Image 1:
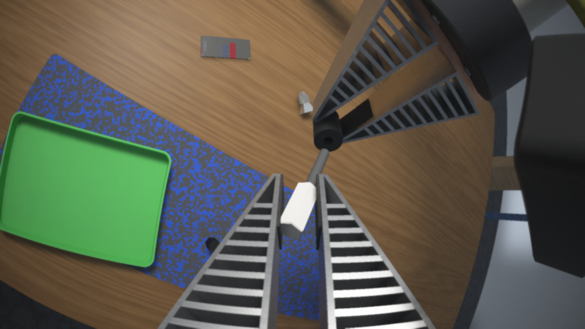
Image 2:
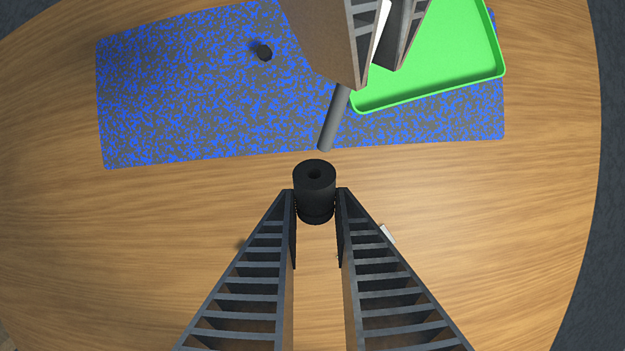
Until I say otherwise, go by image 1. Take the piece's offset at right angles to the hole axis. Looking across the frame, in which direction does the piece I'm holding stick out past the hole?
To the left.
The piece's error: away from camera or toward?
Toward the camera.
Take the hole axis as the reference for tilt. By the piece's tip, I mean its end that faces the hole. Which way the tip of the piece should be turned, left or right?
It should be turned to the left.
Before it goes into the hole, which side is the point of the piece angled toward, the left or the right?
It's angled toward the right.
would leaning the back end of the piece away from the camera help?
yes
